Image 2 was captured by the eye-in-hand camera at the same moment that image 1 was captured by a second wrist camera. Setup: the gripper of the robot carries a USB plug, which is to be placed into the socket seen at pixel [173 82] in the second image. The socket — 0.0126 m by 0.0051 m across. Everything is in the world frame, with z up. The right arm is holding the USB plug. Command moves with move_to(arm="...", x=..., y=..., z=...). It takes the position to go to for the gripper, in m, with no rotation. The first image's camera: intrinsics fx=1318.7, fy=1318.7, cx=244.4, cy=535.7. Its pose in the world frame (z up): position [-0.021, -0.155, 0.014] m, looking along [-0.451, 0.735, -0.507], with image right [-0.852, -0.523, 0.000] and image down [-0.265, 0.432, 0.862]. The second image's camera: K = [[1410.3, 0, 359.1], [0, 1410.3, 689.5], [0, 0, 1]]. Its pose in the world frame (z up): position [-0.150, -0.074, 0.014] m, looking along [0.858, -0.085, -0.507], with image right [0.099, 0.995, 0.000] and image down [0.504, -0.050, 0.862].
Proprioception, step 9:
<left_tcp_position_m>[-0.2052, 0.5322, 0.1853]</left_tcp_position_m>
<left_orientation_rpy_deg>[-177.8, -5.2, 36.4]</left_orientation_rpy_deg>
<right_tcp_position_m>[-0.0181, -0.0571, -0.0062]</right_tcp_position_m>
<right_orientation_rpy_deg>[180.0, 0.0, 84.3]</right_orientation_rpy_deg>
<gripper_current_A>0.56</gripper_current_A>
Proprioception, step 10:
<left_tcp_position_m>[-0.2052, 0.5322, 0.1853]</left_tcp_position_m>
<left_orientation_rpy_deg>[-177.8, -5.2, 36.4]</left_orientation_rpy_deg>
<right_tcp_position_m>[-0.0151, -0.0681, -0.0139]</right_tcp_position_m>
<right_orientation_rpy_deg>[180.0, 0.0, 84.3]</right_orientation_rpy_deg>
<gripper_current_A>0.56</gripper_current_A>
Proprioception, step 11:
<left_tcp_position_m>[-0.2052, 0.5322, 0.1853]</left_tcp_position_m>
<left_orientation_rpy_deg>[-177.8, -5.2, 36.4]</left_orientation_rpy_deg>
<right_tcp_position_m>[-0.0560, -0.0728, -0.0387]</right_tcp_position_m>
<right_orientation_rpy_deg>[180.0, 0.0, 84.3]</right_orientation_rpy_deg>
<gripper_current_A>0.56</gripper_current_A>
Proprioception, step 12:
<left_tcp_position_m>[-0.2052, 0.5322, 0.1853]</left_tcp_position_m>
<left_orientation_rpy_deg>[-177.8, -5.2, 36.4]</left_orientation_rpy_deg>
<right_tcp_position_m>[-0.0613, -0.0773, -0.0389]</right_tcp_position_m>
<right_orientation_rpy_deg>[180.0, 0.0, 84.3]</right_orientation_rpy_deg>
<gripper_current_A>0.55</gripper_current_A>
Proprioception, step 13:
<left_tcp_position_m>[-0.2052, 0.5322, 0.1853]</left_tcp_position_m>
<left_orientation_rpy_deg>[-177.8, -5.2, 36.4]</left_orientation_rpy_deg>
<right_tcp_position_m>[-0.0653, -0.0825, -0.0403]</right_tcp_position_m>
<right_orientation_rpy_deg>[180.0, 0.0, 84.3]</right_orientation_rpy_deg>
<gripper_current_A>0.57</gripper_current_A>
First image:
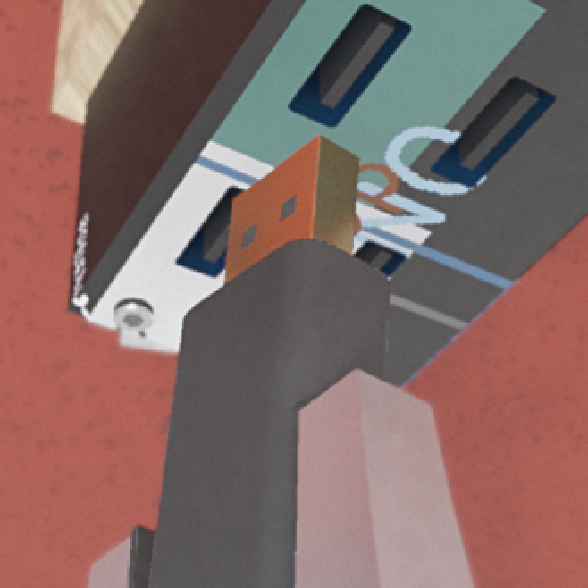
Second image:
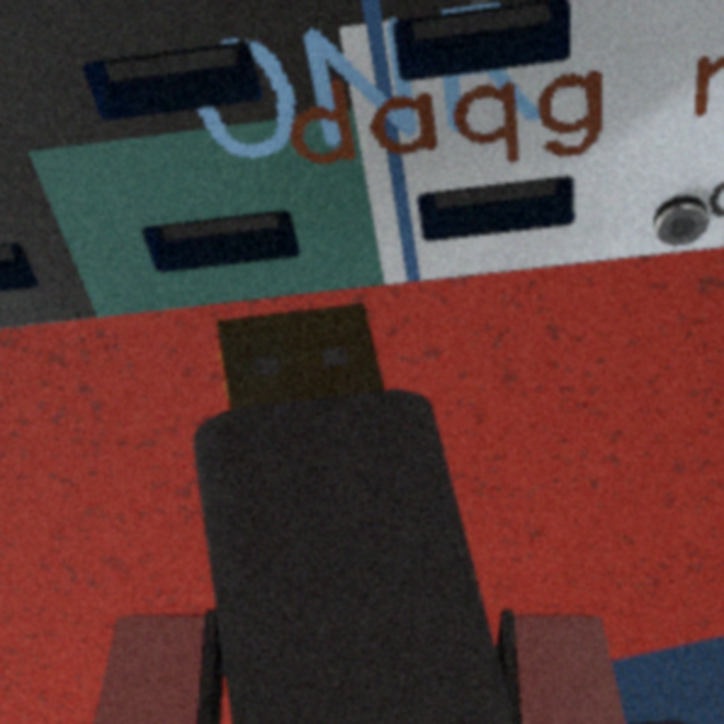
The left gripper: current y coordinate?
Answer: 0.5322 m
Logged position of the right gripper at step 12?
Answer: [-0.0613, -0.0773, -0.0389]
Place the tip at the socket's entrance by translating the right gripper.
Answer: move_to(arm="right", x=-0.0824, y=-0.0891, z=-0.0490)
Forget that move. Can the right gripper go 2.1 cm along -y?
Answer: move_to(arm="right", x=-0.0653, y=-0.1035, z=-0.0403)
